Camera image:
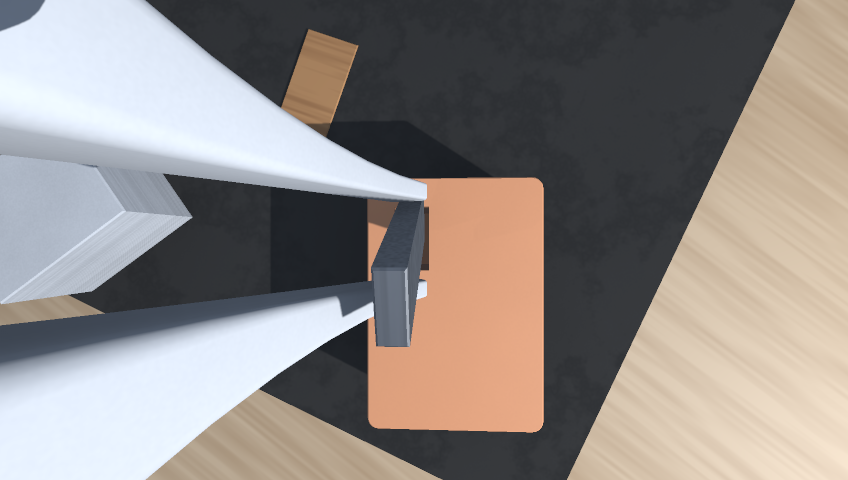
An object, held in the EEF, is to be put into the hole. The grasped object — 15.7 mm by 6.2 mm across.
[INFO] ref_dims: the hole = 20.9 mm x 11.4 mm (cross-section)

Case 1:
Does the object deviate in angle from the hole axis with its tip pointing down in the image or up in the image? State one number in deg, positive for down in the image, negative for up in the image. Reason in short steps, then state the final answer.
Tip at (414, 215)
50 mm back along its center line: (397, 284)
If it were straight, that would be at (393, 199)
The difference has a component of 85.1 px down in the image
At about 5.13 px/mm, that's 85.1 / 5.13 = 16.6 mm
Its rear end leans asin(16.6 / 50) = 19° that way, so its tip points up in the image
Answer: -19
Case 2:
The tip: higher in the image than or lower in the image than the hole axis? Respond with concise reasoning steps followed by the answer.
Tip at (414, 215), hole at (411, 238)
Gap along the axis ≈ 6.3 mm
Pushed straight in, it lands at (415, 216)
Its miss has a component of 22.3 px up in the image
Scale that way ≈ 3.04 px/mm
Offset = 22.3 / 3.04 = 7.3 mm
Answer: higher
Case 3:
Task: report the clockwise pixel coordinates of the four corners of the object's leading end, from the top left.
(405, 191), (422, 191), (423, 237), (406, 237)
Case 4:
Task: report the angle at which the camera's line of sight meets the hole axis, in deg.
5°
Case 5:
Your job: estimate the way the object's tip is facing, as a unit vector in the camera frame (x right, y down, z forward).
[0.05, -0.33, 0.94]
